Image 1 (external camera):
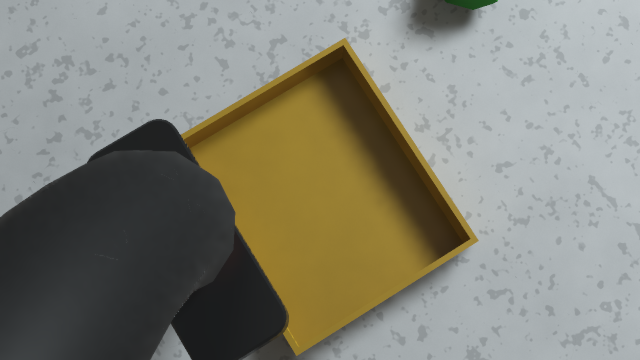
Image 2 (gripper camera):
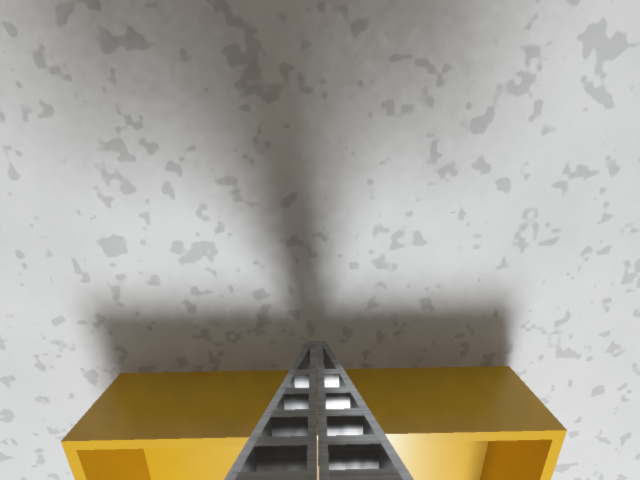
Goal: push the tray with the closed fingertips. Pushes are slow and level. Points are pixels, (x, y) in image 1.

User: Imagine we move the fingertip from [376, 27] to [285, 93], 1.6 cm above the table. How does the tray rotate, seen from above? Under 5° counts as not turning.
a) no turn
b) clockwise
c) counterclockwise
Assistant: c
